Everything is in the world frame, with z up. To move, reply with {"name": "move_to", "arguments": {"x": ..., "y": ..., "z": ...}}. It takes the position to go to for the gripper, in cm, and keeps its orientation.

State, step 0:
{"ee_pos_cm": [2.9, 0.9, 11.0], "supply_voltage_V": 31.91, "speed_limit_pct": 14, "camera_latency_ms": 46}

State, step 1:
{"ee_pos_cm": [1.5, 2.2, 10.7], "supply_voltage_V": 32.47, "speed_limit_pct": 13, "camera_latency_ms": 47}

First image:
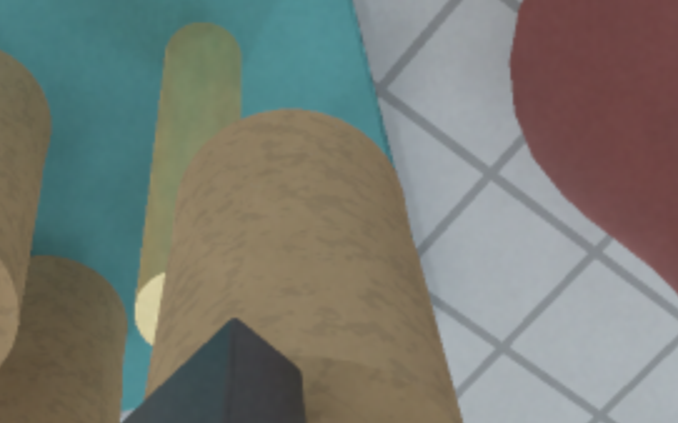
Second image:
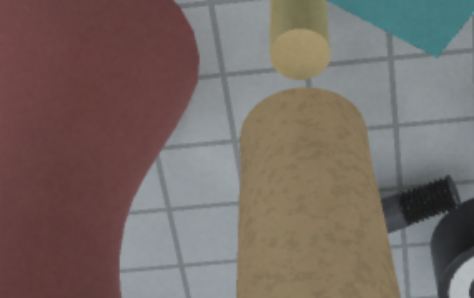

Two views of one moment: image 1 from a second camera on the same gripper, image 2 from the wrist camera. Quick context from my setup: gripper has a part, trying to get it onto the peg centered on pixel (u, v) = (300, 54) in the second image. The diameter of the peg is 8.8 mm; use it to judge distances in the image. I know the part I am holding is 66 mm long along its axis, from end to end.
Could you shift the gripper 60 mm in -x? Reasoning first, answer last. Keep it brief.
Now at [1.5, 2.2, 10.7]
Move by [-6.0, 0.0, 0.0]
x: 1.5 - 6.0 = -4.5
y: 2.2 + 0.0 = 2.2
z: 10.7 + 0.0 = 10.7
Final answer: {"name": "move_to", "arguments": {"x": -4.5, "y": 2.2, "z": 10.7}}

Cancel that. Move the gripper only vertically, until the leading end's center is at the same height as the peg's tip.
{"name": "move_to", "arguments": {"x": 1.5, "y": 2.2, "z": 10.5}}

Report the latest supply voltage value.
32.47 V

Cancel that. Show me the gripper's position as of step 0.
[2.9, 0.9, 11.0]
